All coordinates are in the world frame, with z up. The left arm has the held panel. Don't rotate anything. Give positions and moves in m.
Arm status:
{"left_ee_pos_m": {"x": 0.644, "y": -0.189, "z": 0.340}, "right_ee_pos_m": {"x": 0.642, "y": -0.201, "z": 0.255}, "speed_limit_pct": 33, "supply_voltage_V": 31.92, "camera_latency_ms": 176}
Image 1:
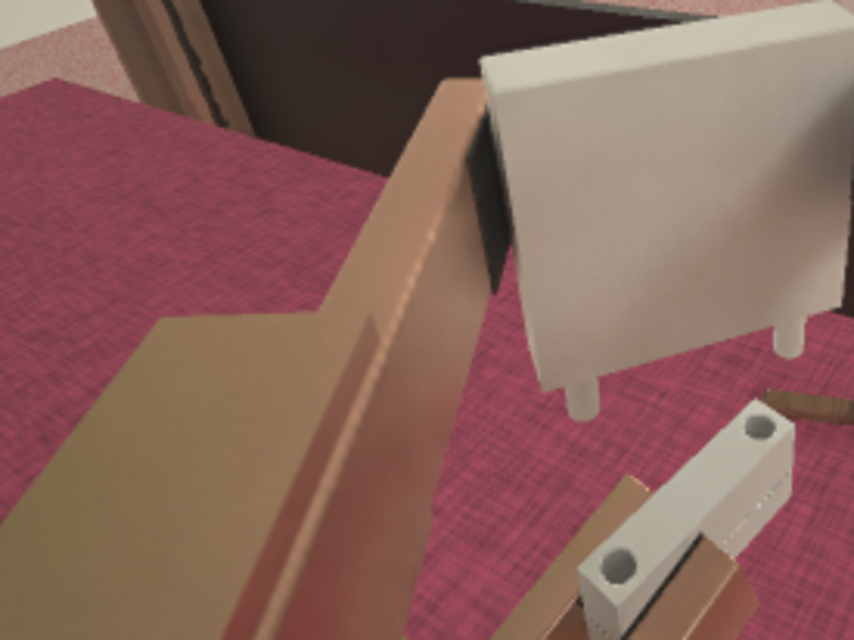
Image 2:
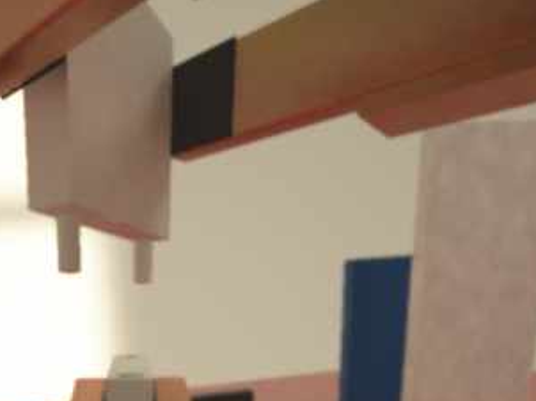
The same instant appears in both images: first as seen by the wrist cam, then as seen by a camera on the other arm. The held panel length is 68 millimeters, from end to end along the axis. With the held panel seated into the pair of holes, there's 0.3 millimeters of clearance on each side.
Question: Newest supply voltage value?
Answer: 31.92 V
